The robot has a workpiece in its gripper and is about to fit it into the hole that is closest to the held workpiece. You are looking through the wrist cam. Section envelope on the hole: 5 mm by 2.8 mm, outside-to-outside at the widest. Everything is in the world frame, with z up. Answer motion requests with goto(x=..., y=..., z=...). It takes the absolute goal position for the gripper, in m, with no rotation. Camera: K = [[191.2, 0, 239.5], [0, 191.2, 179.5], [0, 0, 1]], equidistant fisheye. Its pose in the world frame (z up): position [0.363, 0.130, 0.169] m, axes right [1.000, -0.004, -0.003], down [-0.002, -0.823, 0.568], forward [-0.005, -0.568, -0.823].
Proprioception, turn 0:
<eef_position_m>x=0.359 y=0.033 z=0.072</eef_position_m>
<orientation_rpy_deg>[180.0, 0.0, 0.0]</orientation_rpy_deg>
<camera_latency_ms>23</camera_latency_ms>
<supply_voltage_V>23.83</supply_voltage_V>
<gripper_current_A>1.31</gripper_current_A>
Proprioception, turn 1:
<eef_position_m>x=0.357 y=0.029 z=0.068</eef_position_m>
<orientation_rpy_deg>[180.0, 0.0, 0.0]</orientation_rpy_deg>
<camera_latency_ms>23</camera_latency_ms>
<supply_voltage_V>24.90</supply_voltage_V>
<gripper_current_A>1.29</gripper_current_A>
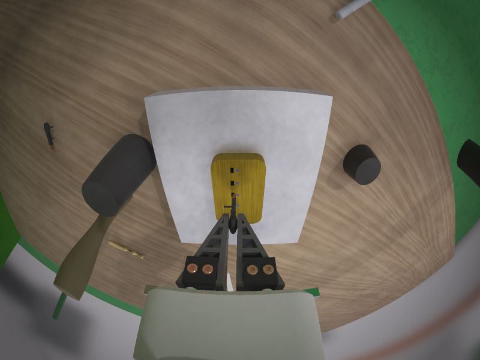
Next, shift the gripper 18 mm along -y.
goto(x=0.357, y=0.011, z=0.068)

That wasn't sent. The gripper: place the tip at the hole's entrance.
goto(x=0.355, y=0.026, z=0.063)

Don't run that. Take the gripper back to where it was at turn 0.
goto(x=0.359, y=0.033, z=0.072)
